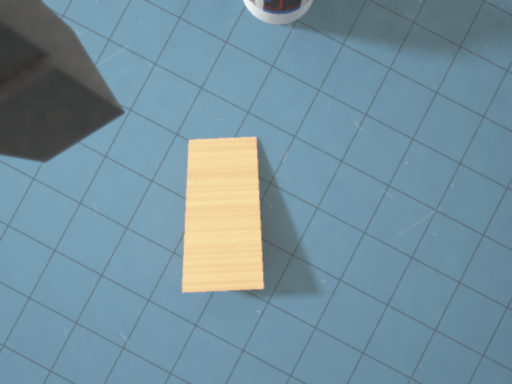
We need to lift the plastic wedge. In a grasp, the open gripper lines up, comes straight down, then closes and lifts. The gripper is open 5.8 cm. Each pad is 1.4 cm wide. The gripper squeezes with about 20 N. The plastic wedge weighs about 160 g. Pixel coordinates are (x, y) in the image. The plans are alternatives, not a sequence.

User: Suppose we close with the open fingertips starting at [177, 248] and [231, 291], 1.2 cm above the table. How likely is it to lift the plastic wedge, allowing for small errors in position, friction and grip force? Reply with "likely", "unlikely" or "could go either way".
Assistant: unlikely

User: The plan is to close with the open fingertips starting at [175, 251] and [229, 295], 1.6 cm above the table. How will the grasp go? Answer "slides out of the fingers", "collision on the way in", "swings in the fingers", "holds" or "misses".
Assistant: slides out of the fingers
